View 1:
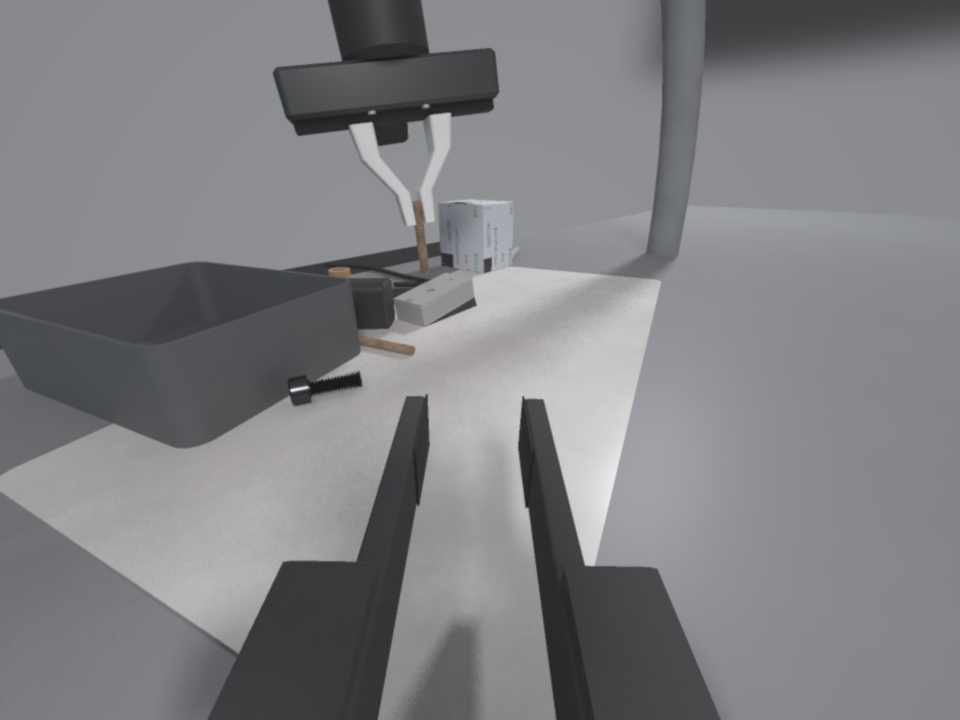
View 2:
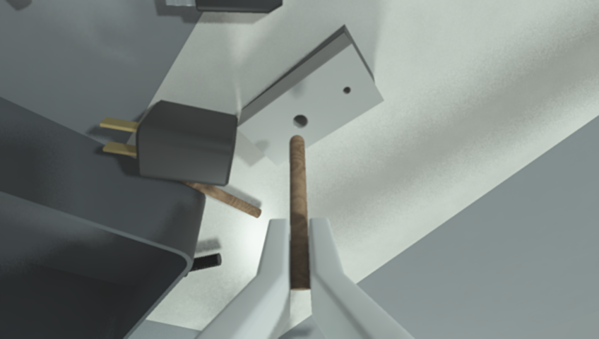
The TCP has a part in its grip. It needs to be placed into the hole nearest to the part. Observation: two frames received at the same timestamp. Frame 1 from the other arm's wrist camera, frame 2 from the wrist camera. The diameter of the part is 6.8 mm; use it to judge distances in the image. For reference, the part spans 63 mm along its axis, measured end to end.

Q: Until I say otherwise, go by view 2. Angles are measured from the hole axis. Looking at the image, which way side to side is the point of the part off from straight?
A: Right

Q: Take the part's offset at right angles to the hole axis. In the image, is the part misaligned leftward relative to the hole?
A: Yes

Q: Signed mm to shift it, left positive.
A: -2.0 mm

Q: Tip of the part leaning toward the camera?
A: Yes
